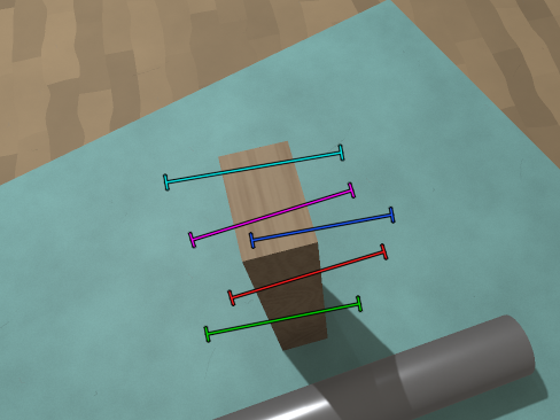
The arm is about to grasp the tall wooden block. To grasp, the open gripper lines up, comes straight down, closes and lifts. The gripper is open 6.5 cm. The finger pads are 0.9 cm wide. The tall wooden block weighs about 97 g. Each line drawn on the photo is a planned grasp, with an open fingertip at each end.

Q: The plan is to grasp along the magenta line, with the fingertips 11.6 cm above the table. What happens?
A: It's held firmly, and lifts cleanly.
